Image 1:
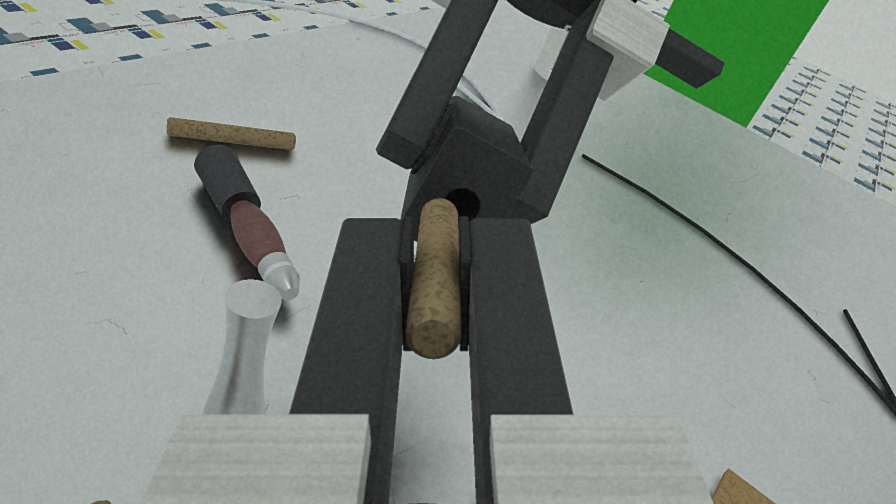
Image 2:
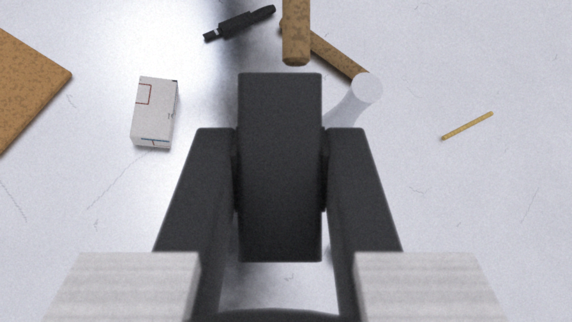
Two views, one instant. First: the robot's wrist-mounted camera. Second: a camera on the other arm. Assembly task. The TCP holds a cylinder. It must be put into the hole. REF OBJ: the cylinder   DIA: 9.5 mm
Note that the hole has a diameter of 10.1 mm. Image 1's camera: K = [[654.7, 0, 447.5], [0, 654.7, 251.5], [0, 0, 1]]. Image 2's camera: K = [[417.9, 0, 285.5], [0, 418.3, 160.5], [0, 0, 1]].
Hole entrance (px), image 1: [461, 206]
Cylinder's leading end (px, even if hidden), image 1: [439, 214]
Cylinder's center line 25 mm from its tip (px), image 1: [437, 250]
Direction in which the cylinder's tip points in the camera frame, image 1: [0.00, -0.38, 0.93]
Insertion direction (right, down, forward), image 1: [0.00, -0.37, 0.93]
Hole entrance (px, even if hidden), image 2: [280, 84]
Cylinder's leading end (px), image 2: [296, 64]
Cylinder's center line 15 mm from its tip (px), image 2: [296, 20]
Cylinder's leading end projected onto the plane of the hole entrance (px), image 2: [296, 86]
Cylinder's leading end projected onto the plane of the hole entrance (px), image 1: [439, 205]

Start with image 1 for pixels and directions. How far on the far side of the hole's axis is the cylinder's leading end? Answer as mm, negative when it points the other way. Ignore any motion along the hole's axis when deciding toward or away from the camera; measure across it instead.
0

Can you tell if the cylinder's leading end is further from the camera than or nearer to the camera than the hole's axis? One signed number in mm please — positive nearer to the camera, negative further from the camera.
0

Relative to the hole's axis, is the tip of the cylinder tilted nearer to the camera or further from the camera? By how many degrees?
0°

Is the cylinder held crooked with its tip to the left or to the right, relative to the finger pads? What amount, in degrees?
0°

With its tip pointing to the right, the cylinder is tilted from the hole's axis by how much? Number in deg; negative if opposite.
0

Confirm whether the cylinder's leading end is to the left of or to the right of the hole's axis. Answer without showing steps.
Left

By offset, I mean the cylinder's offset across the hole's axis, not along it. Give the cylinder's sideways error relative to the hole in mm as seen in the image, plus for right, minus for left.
-6 mm
